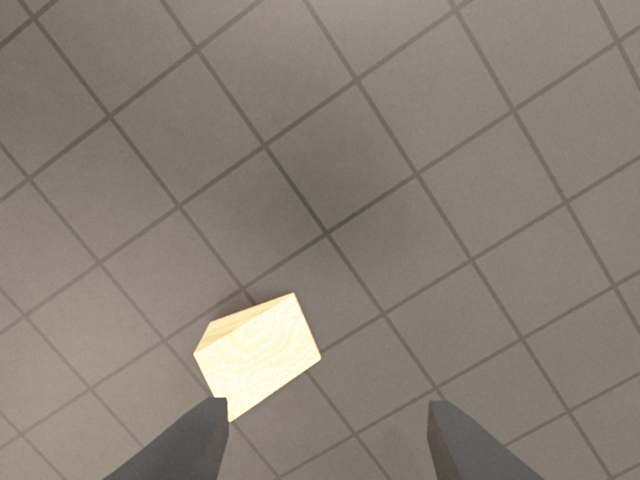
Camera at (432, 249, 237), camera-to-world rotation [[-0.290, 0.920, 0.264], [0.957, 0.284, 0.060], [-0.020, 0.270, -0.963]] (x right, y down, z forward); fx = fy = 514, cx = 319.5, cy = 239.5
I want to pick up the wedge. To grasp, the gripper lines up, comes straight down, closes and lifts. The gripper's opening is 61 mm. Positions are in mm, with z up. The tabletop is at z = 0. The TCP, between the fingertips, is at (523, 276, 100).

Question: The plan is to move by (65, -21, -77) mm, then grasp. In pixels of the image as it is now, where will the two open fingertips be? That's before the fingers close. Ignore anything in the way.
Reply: (184, 419) and (311, 421)

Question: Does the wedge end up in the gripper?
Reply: No
